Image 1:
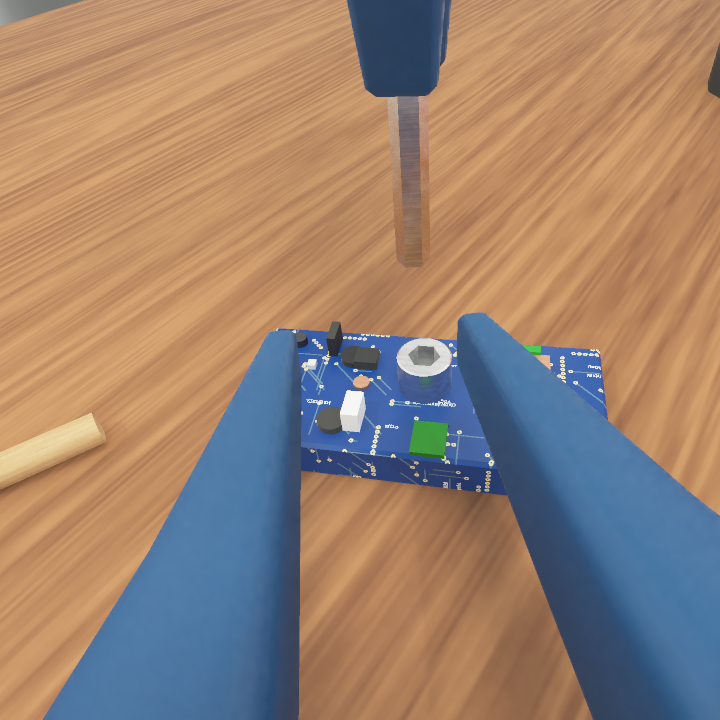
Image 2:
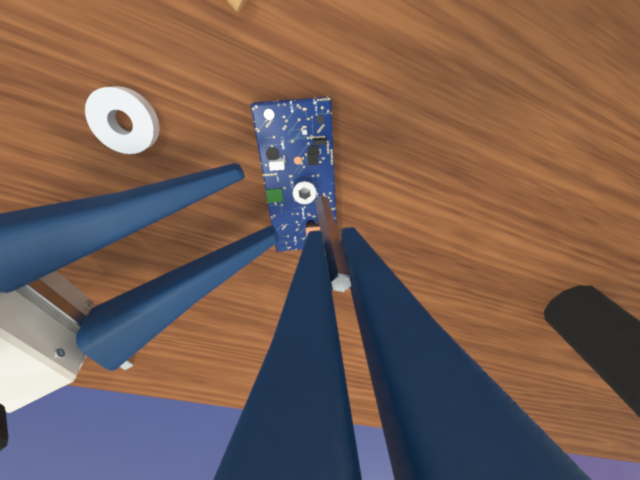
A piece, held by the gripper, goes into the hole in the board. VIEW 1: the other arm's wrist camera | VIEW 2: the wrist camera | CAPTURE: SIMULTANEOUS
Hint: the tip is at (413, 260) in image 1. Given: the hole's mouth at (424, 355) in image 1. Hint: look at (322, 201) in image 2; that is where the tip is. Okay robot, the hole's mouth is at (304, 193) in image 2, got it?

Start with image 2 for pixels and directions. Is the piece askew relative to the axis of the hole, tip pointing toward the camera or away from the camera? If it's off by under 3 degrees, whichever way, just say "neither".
neither
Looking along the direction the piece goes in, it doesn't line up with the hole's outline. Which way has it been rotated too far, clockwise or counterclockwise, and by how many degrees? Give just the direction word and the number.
counterclockwise 10
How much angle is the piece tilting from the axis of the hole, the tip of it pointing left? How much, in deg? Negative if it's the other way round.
1
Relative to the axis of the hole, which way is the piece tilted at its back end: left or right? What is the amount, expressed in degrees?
1 degree right
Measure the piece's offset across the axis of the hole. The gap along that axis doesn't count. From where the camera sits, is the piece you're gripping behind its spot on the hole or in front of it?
In front
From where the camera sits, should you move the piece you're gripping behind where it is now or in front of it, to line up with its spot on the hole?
Behind
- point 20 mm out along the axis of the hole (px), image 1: (422, 294)
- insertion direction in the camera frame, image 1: [0.10, 0.72, 0.69]
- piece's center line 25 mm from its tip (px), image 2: (327, 223)
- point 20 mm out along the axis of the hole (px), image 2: (305, 206)
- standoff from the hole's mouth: 23.3 mm
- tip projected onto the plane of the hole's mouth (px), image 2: (319, 186)
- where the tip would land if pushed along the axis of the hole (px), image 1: (416, 331)
